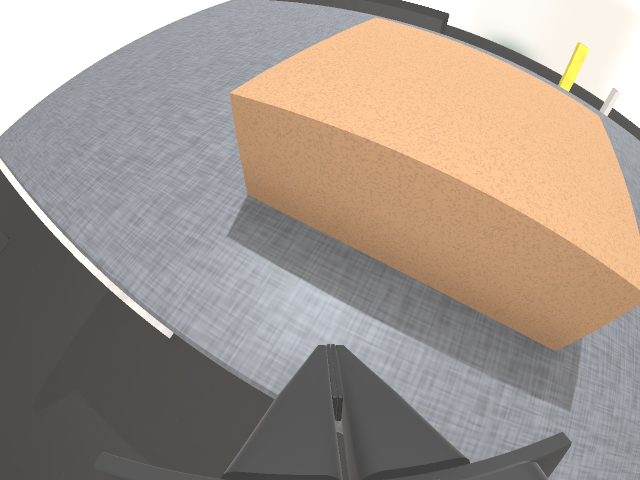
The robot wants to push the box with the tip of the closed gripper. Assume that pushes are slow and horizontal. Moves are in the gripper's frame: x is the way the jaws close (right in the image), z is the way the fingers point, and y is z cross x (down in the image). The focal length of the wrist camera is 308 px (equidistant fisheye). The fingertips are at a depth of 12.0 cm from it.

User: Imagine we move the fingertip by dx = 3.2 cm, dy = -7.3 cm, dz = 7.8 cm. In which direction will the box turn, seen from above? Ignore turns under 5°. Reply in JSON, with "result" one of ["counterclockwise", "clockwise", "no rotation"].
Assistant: {"result": "clockwise"}

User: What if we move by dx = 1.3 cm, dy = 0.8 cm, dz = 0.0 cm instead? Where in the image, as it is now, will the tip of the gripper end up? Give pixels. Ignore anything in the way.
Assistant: [360, 370]

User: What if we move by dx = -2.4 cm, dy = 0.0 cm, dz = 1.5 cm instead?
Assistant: [274, 336]
